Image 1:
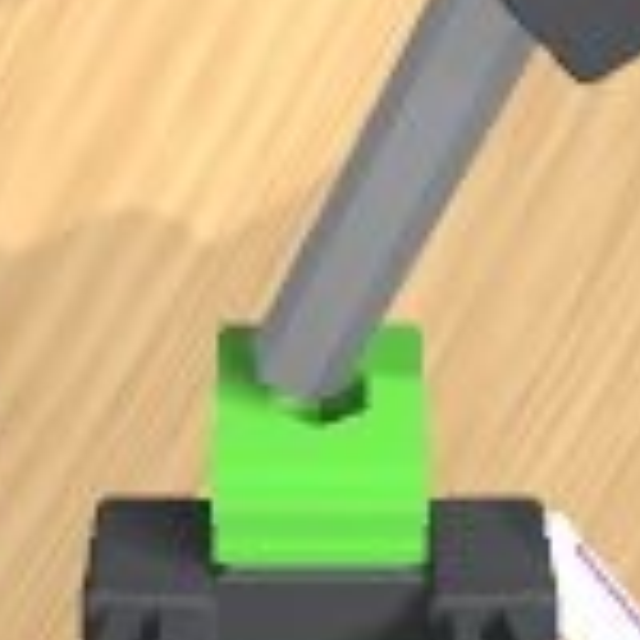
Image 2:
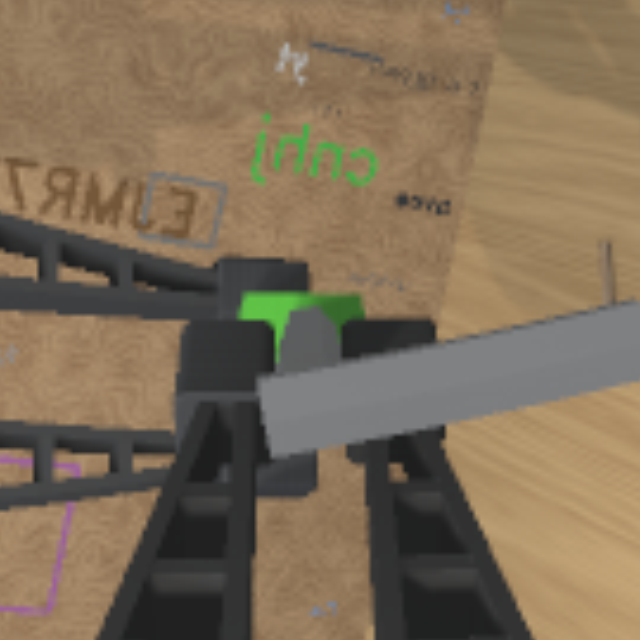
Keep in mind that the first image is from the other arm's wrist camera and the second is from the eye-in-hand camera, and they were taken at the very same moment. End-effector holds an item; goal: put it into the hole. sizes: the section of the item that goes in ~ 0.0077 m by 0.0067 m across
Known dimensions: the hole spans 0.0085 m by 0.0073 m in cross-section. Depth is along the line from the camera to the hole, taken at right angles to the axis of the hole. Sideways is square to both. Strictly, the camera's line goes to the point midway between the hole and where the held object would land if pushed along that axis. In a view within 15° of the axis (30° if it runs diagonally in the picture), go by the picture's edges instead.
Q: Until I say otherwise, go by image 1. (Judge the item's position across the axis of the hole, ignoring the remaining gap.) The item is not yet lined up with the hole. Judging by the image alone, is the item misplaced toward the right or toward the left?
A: Toward the left
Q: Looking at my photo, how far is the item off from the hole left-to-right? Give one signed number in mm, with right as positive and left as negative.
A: -1.9 mm
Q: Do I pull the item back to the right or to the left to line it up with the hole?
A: right
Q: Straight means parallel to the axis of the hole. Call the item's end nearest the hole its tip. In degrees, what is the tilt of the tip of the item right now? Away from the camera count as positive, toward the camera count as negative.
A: +9°
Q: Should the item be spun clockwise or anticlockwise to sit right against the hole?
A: clockwise
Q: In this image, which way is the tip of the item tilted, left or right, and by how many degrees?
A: Left, 21 degrees
